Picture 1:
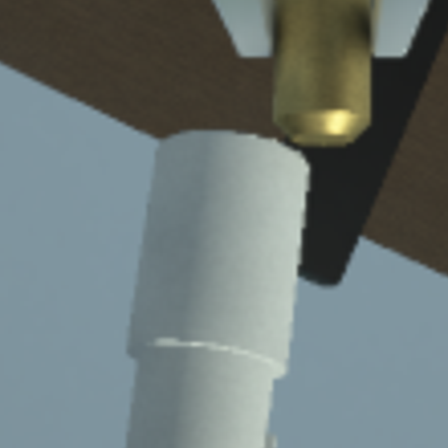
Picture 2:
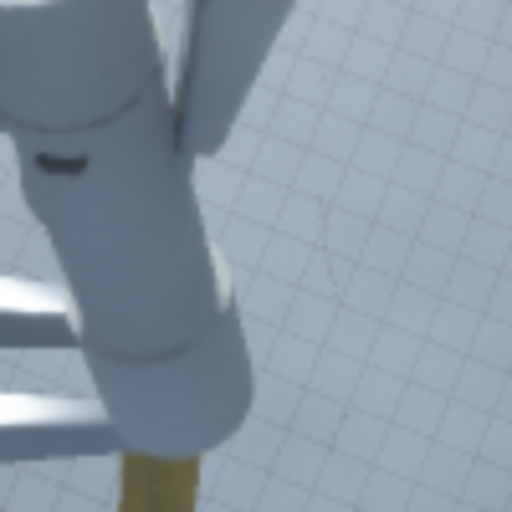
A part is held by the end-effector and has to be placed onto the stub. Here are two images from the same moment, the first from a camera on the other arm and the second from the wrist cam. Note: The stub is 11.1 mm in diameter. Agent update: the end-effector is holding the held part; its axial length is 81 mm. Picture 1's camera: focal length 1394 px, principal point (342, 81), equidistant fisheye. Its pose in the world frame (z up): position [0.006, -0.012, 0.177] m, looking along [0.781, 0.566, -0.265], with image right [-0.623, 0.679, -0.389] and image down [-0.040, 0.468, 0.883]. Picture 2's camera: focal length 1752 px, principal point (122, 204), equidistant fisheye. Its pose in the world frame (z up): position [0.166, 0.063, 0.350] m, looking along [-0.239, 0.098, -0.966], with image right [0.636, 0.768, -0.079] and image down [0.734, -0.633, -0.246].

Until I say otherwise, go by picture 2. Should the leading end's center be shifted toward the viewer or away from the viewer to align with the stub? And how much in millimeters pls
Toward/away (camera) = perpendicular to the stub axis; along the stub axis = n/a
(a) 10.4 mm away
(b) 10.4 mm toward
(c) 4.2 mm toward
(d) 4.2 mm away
a

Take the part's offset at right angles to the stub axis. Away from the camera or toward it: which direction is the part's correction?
Away from the camera.

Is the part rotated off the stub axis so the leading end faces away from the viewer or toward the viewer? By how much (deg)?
5° away

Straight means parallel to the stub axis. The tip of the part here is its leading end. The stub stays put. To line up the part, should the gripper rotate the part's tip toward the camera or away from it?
Rotate the tip 5° toward the camera.

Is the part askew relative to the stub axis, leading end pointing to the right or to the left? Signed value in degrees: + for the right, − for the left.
11

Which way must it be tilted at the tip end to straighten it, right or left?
left
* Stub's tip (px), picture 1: (322, 139)
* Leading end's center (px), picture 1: (232, 159)
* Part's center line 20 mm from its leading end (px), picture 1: (210, 327)
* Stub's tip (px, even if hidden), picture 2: (172, 324)
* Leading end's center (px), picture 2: (179, 391)
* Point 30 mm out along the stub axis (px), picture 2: (185, 172)
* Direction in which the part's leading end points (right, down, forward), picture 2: [0.17, 0.53, 0.83]
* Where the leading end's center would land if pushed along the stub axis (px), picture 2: (178, 399)
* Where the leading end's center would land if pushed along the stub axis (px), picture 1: (232, 143)

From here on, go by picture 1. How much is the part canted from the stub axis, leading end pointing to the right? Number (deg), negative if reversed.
6

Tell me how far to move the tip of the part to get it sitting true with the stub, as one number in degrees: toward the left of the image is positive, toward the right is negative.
6°
